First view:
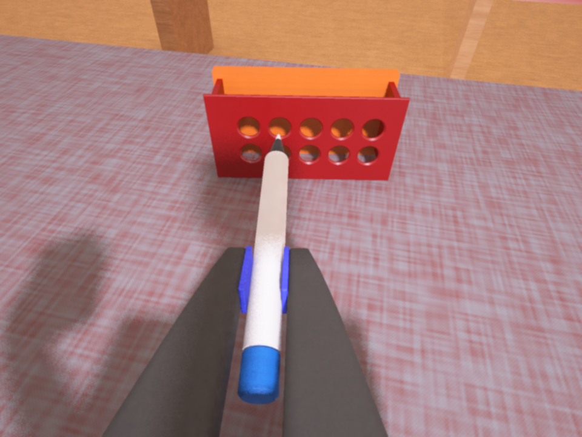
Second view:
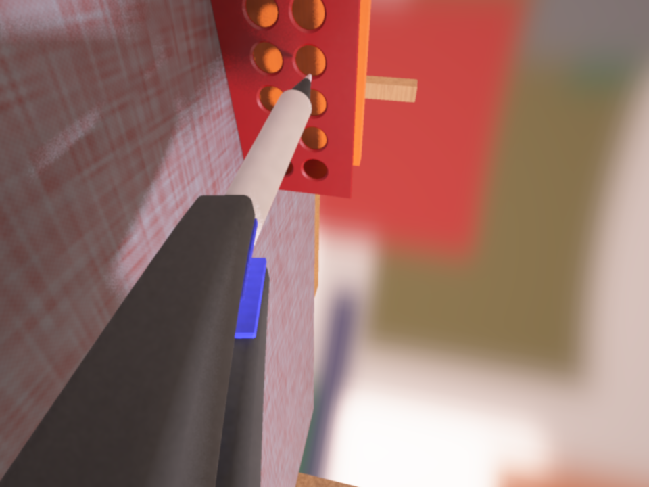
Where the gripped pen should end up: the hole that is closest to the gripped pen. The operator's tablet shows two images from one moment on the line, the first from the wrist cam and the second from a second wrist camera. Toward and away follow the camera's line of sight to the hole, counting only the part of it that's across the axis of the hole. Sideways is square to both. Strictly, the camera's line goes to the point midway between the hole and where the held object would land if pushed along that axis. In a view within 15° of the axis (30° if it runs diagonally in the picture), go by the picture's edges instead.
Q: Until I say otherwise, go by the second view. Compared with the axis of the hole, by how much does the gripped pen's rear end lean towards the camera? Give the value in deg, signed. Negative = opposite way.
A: 0
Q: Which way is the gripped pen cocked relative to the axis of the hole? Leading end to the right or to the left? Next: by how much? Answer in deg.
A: 0°
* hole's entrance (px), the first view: (279, 128)
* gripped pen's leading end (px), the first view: (278, 135)
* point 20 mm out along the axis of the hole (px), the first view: (278, 150)
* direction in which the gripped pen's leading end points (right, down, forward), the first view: [0.02, -0.71, 0.70]
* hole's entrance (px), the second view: (309, 62)
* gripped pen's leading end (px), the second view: (309, 75)
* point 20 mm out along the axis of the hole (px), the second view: (296, 88)
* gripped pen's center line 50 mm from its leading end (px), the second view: (266, 163)
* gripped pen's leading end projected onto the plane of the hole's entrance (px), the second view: (316, 62)
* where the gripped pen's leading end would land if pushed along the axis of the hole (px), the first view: (279, 123)
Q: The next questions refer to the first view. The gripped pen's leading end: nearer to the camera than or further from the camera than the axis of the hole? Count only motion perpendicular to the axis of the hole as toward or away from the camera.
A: nearer
